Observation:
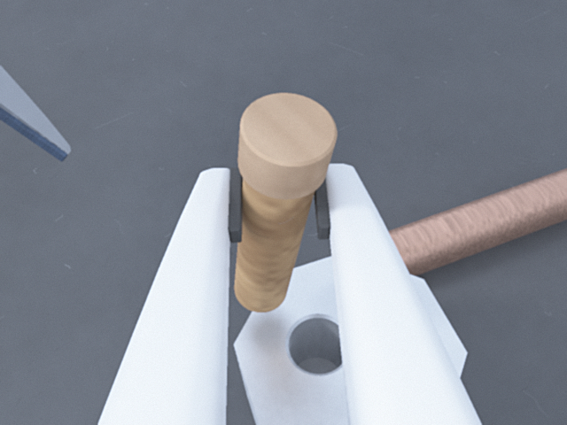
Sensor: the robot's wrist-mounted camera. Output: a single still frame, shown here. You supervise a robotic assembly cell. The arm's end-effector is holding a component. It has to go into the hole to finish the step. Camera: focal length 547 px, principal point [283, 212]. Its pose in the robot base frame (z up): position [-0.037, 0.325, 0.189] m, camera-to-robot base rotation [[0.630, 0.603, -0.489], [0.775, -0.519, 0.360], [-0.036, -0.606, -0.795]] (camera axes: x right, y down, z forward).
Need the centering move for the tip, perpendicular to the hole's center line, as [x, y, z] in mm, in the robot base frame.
[18.3, 5.5, 0.0]
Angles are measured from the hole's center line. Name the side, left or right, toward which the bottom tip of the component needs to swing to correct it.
right
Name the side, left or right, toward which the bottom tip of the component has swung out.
left
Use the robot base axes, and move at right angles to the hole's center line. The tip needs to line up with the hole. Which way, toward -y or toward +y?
+y
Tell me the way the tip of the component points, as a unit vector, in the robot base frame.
[-0.15, -0.07, -0.99]
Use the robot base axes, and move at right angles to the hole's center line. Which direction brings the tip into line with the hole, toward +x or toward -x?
+x
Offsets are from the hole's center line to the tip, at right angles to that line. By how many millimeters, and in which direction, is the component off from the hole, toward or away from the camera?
11.5 mm away from the camera
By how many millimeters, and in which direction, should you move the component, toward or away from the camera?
11.5 mm toward the camera
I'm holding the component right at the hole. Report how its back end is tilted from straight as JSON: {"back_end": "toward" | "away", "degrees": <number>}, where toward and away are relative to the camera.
{"back_end": "toward", "degrees": 4}
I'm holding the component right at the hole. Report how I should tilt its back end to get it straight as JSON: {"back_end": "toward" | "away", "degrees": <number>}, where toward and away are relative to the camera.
{"back_end": "away", "degrees": 4}
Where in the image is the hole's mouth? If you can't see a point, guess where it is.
[318, 343]
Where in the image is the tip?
[260, 291]
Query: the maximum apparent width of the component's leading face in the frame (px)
38
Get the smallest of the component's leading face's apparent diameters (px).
34
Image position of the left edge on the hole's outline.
[288, 345]
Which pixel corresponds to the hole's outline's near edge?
[321, 372]
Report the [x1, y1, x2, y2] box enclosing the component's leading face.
[241, 273, 279, 308]
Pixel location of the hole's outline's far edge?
[315, 316]
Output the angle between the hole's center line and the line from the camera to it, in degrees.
24
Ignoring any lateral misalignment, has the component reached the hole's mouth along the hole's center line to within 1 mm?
no
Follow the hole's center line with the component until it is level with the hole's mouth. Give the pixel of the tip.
[263, 310]
